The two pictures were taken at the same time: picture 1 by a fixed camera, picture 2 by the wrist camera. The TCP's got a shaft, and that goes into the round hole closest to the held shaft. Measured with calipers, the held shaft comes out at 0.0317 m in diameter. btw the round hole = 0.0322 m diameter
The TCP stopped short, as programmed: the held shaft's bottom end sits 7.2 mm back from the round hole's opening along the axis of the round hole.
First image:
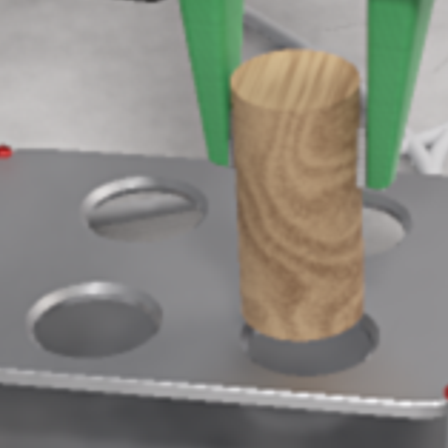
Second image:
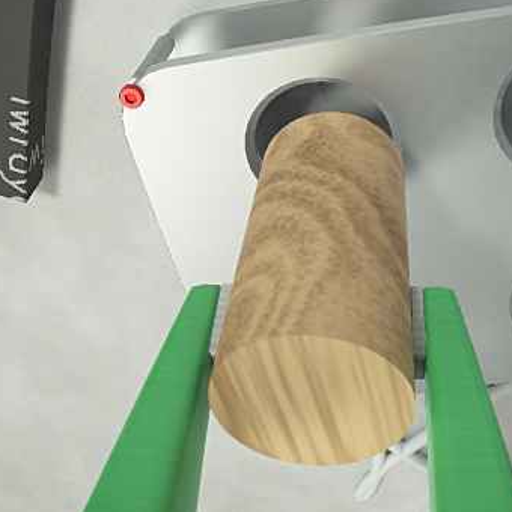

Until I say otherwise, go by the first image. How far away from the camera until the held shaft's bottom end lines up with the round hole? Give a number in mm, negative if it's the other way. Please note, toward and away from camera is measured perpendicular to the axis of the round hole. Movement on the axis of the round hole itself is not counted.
-3

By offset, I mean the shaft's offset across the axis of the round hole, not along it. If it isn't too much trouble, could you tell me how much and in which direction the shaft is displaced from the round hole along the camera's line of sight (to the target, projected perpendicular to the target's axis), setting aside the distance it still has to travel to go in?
3 mm away from the camera

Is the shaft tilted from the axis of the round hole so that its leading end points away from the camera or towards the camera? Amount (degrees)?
0°
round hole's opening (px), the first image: (309, 336)
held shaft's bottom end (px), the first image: (302, 306)
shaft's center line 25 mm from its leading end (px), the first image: (300, 223)
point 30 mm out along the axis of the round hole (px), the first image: (307, 237)
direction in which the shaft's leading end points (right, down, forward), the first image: [0.04, 0.85, 0.53]
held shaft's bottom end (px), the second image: (333, 174)
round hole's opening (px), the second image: (322, 148)
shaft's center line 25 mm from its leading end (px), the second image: (326, 244)
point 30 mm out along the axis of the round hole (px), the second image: (312, 227)
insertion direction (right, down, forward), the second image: [0.00, -0.47, 0.88]
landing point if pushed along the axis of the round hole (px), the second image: (334, 158)
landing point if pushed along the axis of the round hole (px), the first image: (303, 330)

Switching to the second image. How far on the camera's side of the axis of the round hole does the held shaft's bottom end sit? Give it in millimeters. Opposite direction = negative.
-2
